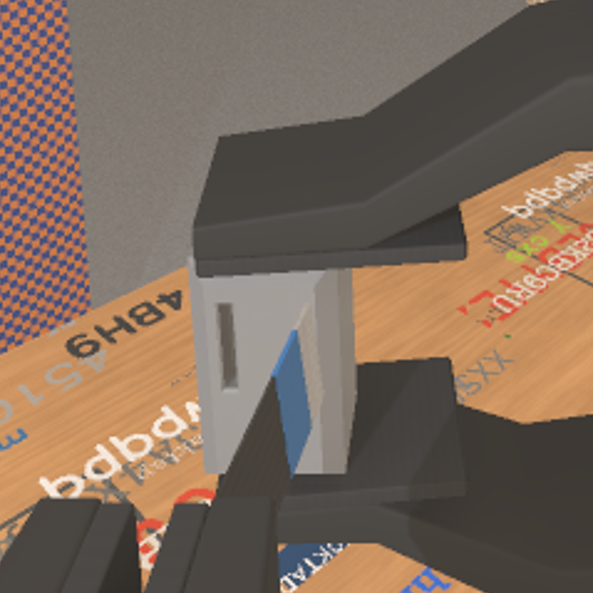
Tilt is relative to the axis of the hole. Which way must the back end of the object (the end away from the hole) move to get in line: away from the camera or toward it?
Toward it

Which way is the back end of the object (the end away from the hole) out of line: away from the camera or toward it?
Away from the camera

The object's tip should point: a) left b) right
a

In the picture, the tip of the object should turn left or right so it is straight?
left

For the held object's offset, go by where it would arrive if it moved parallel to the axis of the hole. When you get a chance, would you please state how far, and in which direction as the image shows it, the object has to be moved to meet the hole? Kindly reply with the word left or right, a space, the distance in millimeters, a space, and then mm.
left 9 mm

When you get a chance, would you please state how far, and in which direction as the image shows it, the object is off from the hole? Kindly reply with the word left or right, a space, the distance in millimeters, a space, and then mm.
right 9 mm

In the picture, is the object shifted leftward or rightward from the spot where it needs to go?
It's shifted rightward.

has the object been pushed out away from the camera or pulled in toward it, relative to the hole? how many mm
pulled in toward the camera, 16 mm

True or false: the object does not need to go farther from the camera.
False

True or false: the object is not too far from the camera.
True

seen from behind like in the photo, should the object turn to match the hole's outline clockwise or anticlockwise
clockwise

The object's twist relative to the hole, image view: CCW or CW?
CCW
